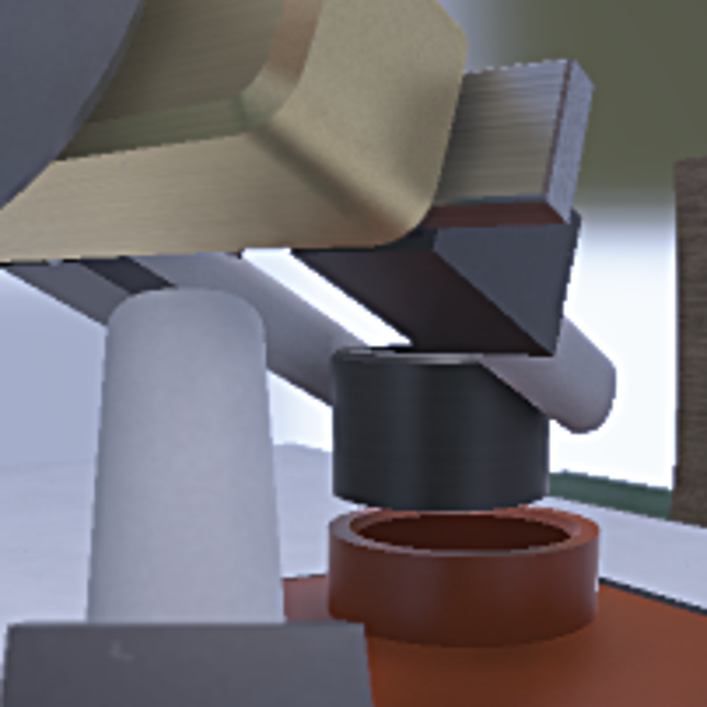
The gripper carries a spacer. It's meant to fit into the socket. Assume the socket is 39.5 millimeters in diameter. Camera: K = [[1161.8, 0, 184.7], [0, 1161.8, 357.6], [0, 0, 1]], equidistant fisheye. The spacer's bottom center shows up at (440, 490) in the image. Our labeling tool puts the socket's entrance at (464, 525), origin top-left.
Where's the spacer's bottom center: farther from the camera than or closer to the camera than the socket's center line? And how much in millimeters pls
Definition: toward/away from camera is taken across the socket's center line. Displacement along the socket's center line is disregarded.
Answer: Unclear from this view: somewhere between 15 mm closer and 1 mm closer. A closer look or another angle would help.
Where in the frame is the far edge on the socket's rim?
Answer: (463, 505)
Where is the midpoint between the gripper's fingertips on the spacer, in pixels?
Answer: (466, 388)
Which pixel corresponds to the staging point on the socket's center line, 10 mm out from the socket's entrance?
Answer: (465, 472)
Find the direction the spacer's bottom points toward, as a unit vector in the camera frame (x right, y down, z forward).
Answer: [0.02, 1.00, 0.07]
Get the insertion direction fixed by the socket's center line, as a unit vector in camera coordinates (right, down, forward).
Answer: [0.01, 1.00, 0.06]
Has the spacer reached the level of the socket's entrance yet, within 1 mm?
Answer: No
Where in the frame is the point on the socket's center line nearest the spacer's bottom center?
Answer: (465, 483)
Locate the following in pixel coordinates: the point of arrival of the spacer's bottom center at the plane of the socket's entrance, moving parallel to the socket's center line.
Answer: (439, 534)
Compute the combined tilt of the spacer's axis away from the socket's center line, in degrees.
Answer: 1
